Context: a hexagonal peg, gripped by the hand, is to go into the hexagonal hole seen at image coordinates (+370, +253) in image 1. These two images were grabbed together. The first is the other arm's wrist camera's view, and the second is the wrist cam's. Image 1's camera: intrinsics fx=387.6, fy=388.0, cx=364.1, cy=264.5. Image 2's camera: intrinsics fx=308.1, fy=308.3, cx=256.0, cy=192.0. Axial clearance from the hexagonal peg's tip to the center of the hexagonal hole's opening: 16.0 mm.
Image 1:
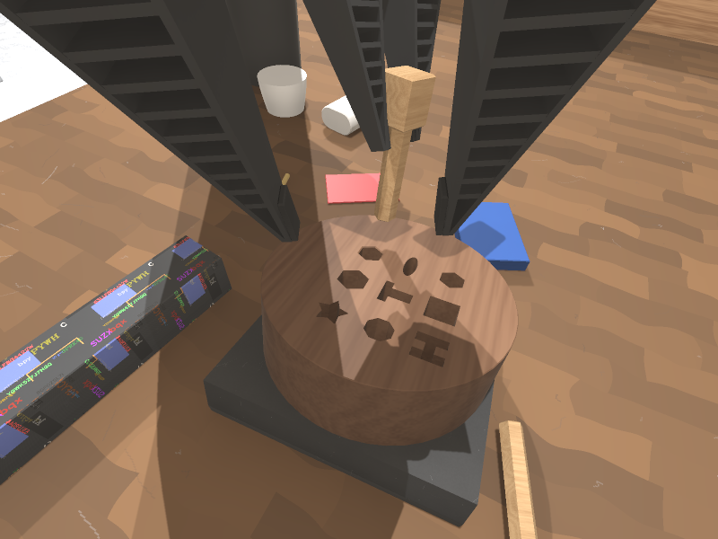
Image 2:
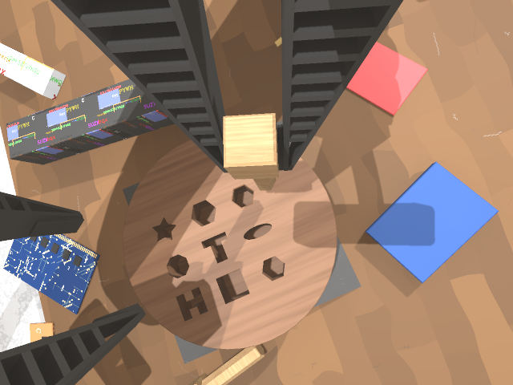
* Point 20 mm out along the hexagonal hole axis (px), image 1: (376, 223)
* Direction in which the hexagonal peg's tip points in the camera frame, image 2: [0.10, 0.14, 0.99]
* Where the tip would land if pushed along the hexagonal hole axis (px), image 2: (266, 186)
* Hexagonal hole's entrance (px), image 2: (242, 196)
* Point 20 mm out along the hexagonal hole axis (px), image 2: (239, 191)
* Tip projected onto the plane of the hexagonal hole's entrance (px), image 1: (380, 239)
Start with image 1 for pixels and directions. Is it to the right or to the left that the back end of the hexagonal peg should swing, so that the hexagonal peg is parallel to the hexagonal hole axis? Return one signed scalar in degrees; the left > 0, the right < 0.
-1
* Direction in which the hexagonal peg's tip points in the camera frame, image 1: [-0.11, 0.76, 0.64]
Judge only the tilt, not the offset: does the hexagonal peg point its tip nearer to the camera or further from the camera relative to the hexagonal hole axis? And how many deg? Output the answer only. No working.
Further, 2°
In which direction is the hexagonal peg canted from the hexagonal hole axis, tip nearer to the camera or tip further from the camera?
Further
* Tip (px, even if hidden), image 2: (265, 181)
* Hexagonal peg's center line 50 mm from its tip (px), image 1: (399, 131)
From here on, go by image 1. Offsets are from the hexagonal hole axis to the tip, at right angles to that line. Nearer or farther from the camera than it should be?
farther
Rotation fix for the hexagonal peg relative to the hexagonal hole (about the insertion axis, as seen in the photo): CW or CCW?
CCW
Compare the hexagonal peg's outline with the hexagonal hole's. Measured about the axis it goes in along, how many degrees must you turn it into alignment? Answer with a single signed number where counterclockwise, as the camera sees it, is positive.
+22 degrees
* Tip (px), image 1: (384, 216)
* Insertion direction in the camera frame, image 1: [-0.13, 0.78, 0.61]
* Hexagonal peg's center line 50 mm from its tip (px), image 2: (257, 159)
